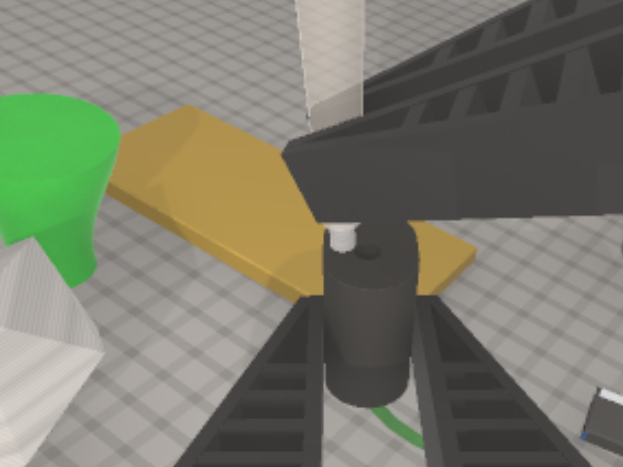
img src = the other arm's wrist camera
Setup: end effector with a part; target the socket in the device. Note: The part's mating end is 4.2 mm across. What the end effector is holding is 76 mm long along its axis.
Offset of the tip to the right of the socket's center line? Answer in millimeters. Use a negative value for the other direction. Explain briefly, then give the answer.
Tip at (343, 245), socket at (367, 251)
Gap along the axis ≈ 1.7 mm
Pushed straight in, it lands at (342, 253)
Its miss has a component of 24.9 px left
Scale that way ≈ 5.9 px/mm
Offset = 24.9 / 5.9 = 4.2 mm
=> -4.2

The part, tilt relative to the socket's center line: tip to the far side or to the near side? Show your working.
Tip at (343, 245)
30 mm back along its center line: (333, 68)
If it were straight, that would be at (344, 73)
The difference has a component of 5.7 px to the far side
At about 3.06 px/mm, that's 5.7 / 3.06 = 1.9 mm
Its rear end leans asin(1.9 / 30) = 4° that way, so its tip points to the near side
=> Near side

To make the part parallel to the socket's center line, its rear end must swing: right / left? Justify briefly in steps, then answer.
Tip at (343, 245)
30 mm back along its center line: (333, 68)
If it were straight, that would be at (344, 73)
The difference has a component of 11.4 px left
At about 6.99 px/mm, that's 11.4 / 6.99 = 1.6 mm
Its rear end leans asin(1.6 / 30) = 3° that way, so its tip points right
=> Right

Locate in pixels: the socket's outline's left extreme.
(354, 251)

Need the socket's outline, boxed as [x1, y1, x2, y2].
[354, 243, 381, 259]

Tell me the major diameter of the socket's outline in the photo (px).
27 px

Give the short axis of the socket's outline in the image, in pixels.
16 px

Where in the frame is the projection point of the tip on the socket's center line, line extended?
(368, 243)
